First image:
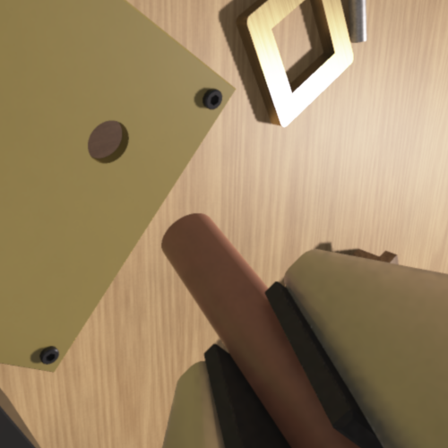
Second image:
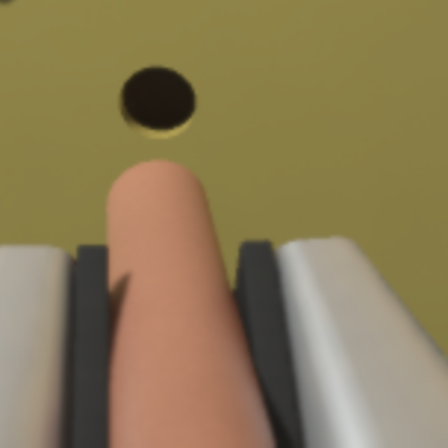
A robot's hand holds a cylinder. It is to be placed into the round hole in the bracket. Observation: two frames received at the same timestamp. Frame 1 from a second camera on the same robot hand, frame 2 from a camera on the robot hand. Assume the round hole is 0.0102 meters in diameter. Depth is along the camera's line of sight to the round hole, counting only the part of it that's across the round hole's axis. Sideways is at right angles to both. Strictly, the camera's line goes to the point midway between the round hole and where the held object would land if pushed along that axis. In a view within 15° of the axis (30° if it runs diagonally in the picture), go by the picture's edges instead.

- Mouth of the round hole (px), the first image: x=108, y=142
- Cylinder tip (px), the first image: x=187, y=236
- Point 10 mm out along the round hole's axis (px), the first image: x=129, y=159
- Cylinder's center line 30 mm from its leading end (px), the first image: x=297, y=385
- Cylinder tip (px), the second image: x=157, y=205
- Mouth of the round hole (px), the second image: x=157, y=102
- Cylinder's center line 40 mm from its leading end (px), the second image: x=187, y=419
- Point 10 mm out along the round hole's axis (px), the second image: x=147, y=126
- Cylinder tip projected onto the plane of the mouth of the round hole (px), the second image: x=190, y=103
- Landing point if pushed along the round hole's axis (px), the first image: x=98, y=158
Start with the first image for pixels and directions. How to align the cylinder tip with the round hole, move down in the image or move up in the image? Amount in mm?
Up, 4 mm
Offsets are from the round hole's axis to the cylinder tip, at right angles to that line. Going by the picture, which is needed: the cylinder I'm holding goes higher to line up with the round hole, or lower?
higher
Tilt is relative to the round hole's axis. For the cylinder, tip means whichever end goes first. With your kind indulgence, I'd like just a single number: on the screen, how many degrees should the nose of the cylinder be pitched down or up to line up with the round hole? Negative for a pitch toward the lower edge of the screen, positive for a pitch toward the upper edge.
-10°
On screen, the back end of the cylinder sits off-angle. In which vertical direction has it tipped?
Down
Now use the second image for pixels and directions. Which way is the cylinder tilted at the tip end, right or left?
Left
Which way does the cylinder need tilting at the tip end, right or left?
Right
